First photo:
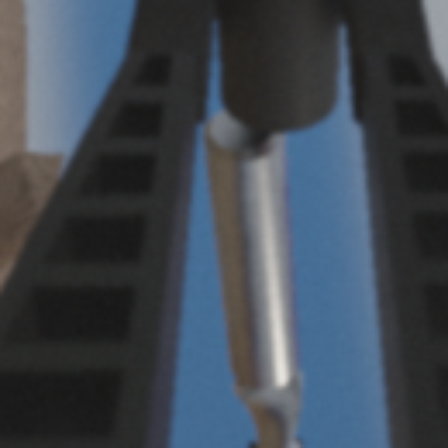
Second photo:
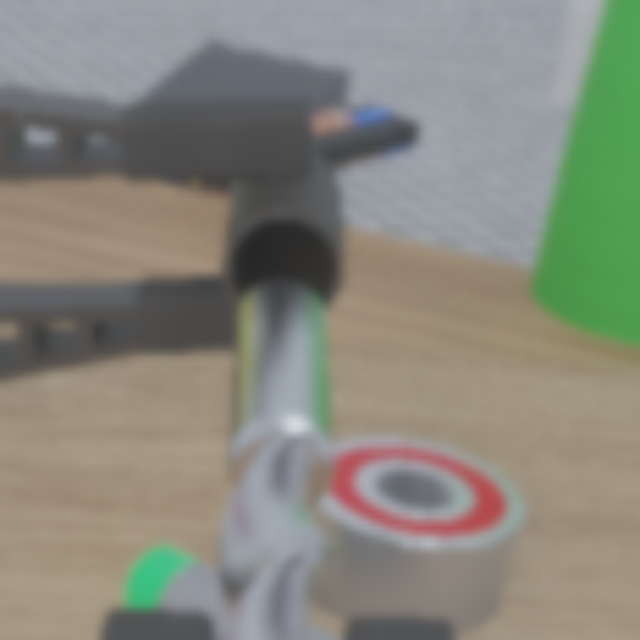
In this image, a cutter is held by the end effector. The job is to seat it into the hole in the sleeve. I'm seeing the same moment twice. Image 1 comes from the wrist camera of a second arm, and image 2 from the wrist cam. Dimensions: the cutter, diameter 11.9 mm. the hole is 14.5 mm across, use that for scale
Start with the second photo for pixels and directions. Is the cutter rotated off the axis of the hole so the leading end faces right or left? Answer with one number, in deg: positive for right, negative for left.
-1
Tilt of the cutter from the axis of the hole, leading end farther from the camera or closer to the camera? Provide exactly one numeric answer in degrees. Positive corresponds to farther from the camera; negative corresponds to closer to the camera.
+3
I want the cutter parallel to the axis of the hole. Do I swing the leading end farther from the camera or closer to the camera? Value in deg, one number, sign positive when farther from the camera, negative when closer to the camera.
-3
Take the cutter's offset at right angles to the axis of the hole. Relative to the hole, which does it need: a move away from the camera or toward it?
toward
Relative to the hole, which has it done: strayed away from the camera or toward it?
away
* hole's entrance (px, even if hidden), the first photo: (279, 92)
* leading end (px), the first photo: (243, 126)
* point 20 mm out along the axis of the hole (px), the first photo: (278, 194)
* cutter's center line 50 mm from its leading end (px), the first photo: (263, 348)
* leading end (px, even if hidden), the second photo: (282, 319)
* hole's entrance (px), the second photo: (283, 268)
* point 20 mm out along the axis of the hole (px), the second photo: (281, 320)
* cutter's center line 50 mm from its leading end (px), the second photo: (280, 458)
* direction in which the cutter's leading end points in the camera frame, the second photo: [0.00, -0.42, 0.91]
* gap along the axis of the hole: 6.1 mm
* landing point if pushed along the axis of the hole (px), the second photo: (282, 304)
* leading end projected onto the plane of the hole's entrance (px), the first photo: (242, 93)
